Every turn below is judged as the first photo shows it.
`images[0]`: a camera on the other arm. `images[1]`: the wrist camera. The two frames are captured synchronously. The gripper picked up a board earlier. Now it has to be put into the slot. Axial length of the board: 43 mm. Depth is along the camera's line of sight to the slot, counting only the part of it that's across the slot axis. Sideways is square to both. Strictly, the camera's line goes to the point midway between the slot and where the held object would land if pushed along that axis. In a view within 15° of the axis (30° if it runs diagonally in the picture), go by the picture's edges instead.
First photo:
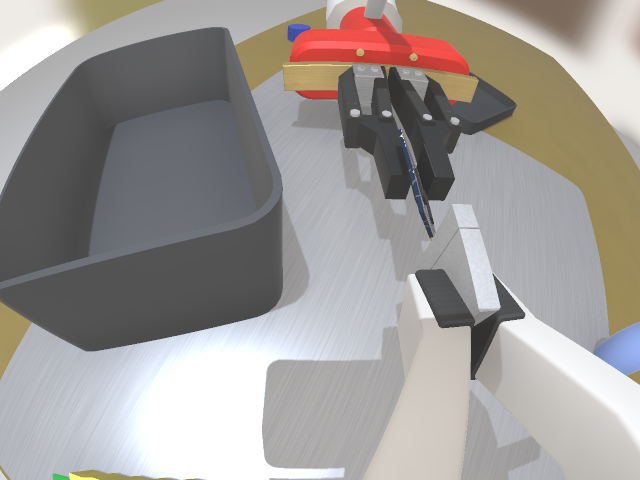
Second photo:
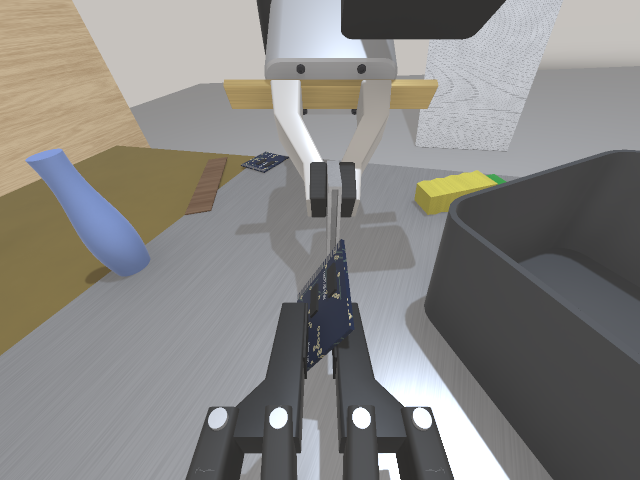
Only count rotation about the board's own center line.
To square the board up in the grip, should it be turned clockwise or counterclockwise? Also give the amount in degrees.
clockwise, 29.1°

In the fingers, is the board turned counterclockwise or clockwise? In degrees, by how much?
counterclockwise, 29.1°
